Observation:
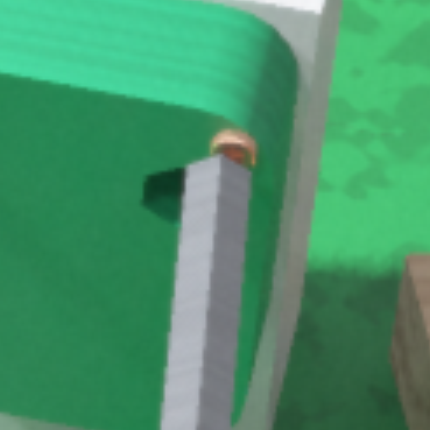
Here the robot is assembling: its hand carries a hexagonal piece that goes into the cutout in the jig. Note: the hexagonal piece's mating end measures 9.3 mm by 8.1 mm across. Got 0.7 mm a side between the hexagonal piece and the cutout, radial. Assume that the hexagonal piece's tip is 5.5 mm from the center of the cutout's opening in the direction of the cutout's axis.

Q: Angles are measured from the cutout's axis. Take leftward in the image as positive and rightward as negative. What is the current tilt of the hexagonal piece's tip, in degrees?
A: 6°

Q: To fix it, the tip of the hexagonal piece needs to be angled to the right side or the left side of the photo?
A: It needs to be angled to the right side.

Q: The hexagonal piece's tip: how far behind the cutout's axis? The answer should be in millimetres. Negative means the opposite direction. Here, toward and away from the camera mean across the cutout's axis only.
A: -10

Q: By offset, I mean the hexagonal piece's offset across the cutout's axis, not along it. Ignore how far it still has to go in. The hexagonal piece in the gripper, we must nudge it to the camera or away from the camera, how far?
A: Away from the camera, 10 mm.

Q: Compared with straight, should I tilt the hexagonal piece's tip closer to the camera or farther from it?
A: Closer to the camera.

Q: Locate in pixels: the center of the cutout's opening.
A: x=178, y=197

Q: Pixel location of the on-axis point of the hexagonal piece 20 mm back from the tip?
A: x=208, y=282

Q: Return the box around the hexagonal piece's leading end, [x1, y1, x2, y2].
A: [184, 155, 250, 210]

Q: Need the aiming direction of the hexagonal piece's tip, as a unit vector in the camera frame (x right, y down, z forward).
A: [0.08, -0.63, 0.77]

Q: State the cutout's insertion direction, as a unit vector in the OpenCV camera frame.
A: [0.20, -0.69, 0.70]

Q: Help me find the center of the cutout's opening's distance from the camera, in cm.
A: 55.6 cm

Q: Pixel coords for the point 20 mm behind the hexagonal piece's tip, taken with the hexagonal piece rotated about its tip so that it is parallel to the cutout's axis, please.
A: x=189, y=291

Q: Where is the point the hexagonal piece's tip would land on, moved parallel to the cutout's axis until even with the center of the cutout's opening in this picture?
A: x=225, y=154
